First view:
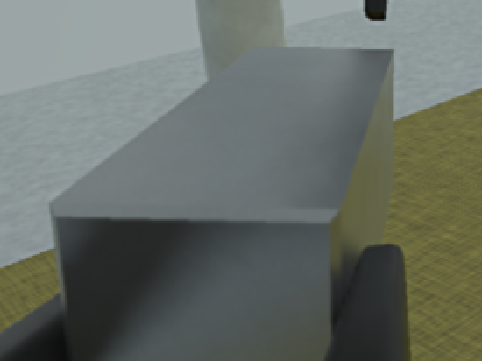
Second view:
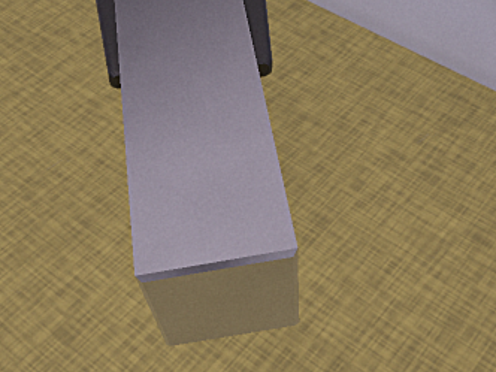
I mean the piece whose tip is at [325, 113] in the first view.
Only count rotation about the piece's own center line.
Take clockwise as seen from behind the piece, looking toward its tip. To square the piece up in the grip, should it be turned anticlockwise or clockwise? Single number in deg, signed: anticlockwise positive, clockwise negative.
7
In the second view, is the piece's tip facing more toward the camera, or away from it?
Toward
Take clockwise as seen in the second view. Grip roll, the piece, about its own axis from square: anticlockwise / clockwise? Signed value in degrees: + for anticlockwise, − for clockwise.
7
